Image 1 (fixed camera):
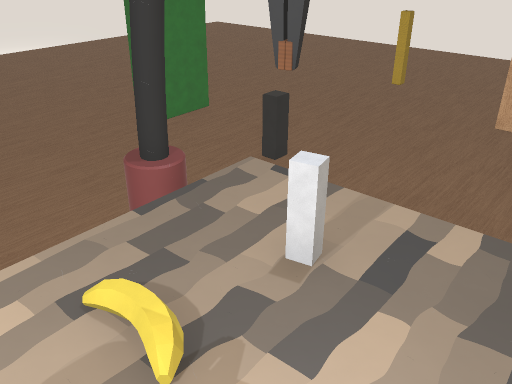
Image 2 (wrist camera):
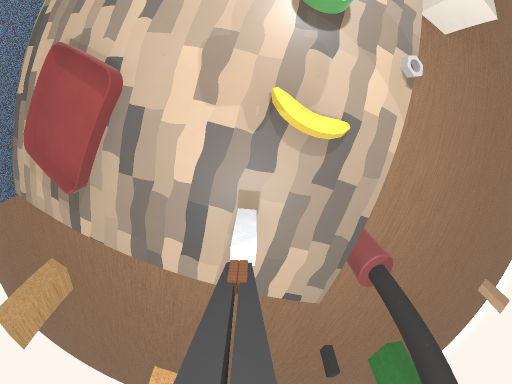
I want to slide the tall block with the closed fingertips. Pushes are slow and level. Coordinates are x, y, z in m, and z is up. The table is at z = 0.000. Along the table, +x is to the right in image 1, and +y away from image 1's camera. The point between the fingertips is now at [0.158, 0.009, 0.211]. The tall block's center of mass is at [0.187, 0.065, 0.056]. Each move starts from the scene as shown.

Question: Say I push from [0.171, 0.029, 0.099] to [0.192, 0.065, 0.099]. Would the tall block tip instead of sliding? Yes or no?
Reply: Yes

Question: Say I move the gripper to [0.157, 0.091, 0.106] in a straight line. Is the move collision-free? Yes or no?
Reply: Yes

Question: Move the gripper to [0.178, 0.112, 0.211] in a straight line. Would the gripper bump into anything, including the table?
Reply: No.
